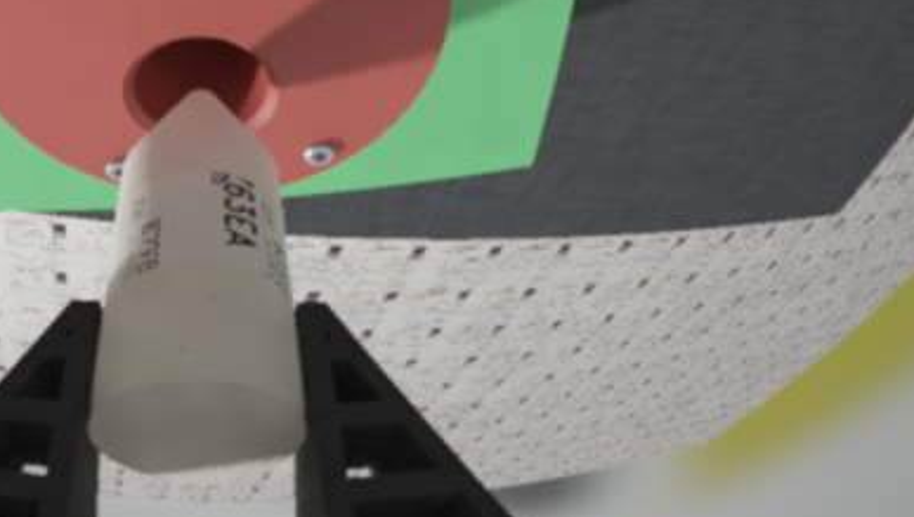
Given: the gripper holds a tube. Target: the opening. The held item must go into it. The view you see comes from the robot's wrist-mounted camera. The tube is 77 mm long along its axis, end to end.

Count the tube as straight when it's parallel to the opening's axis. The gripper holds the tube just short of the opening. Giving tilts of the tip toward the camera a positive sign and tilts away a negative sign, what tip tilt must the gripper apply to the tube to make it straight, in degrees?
+10°
